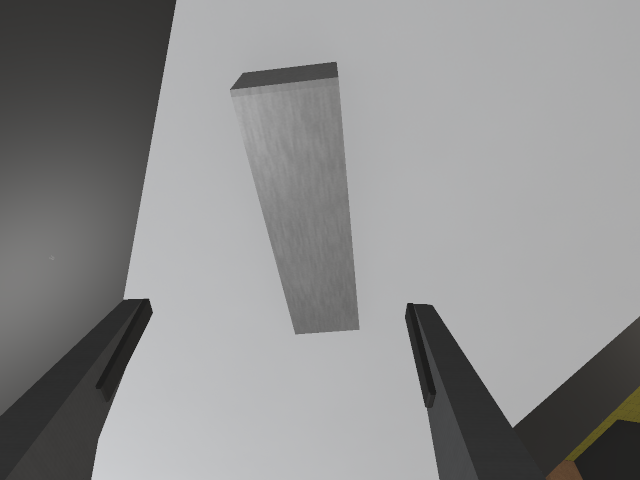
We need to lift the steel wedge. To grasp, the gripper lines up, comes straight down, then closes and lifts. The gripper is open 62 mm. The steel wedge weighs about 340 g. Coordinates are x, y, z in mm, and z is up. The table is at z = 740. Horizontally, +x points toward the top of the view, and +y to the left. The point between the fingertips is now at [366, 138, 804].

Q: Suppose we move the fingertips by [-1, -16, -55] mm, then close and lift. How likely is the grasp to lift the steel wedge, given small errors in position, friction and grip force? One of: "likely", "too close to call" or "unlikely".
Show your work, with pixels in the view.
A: Open fingertips: [251, 202] and [425, 205]
Their height above the table: 9 mm
Way in: clear.
The fingers overlap it by 6 mm from their tips.
Width at the pads: 30 mm
Once gripped, the pads press on it about 5° from head-on.
Weight: about 340 g
Center of mass: [306, 198], 1 mm horizontally from the middle of where it's gripped
The pads can hold that.
Answer: likely

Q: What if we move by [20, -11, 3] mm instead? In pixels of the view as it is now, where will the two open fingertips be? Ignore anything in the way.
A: [175, 244] and [468, 249]

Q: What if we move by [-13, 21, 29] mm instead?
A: [10, 452] and [315, 457]
